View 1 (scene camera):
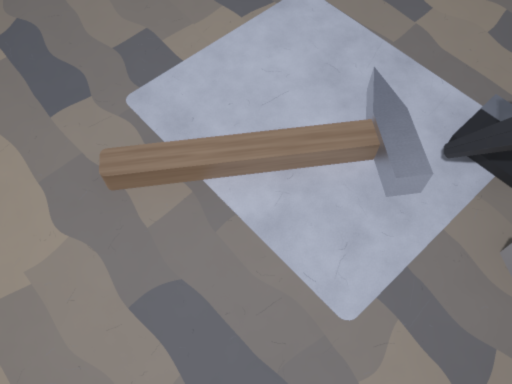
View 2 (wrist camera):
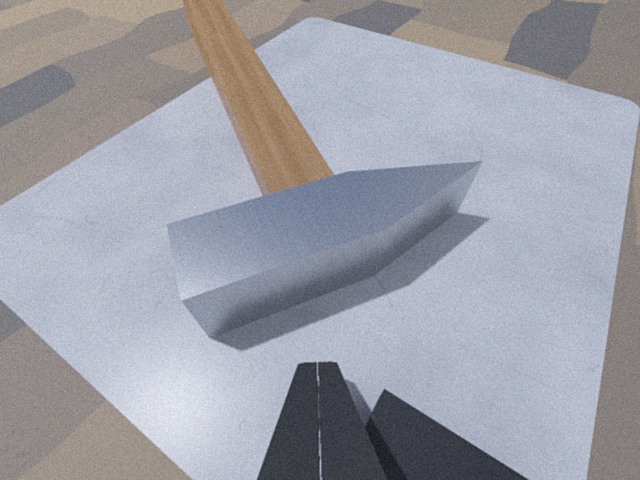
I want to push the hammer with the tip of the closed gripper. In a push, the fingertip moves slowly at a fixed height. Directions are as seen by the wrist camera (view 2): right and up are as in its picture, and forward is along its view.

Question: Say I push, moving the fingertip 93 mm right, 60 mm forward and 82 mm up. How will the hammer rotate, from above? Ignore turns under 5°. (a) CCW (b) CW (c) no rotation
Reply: c
